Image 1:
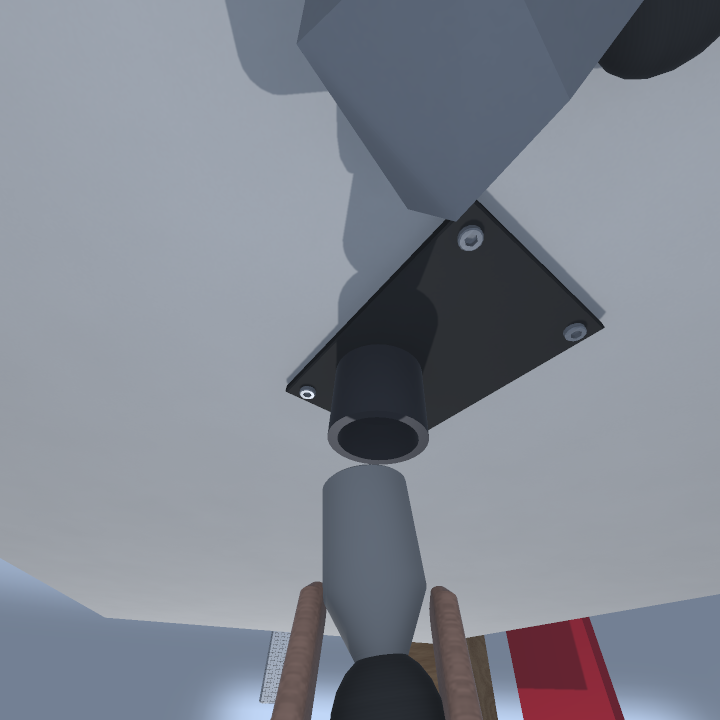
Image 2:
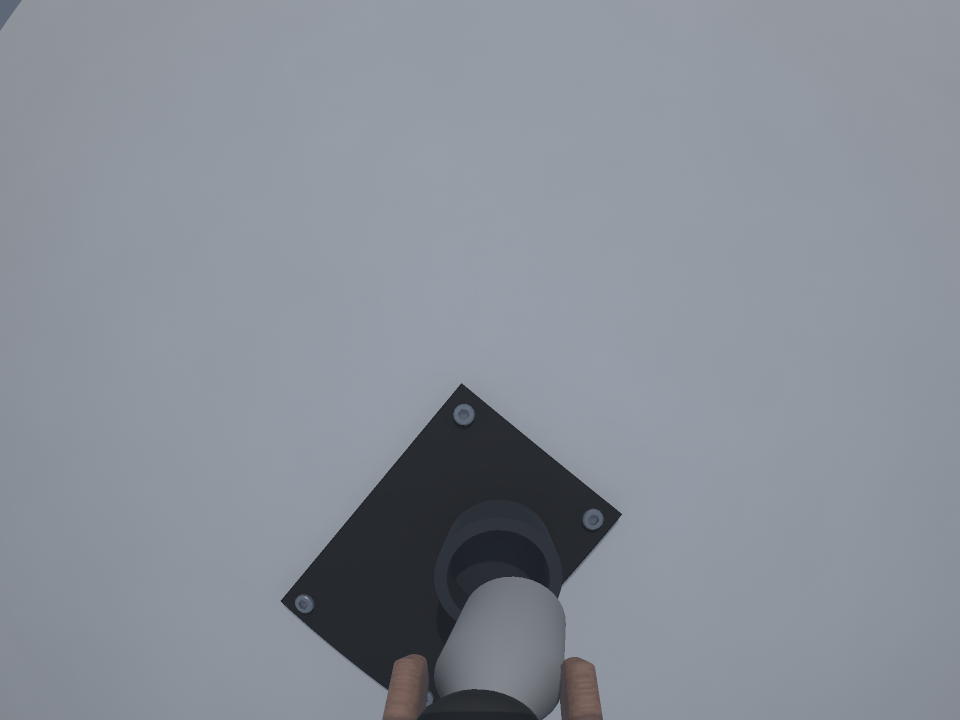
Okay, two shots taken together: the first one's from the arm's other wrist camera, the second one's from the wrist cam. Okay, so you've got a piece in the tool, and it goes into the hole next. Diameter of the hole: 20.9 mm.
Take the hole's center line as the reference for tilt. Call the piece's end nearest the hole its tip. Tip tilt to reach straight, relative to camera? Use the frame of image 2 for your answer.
4.0° away from the camera.
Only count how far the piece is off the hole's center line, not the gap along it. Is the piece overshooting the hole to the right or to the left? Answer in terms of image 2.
right
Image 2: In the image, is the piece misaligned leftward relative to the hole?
No
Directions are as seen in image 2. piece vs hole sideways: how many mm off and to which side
2.7 mm, right
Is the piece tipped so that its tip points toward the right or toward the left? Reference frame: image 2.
Its tip points toward the right.
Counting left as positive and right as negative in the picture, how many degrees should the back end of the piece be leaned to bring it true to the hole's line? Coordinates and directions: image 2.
-8.0°
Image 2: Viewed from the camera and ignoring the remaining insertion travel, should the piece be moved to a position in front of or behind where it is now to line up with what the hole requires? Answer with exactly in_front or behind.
in_front
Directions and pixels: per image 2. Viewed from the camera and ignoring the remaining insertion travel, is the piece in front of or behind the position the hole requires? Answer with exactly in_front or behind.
behind
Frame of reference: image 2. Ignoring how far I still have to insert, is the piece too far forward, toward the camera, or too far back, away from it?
It's too far back.
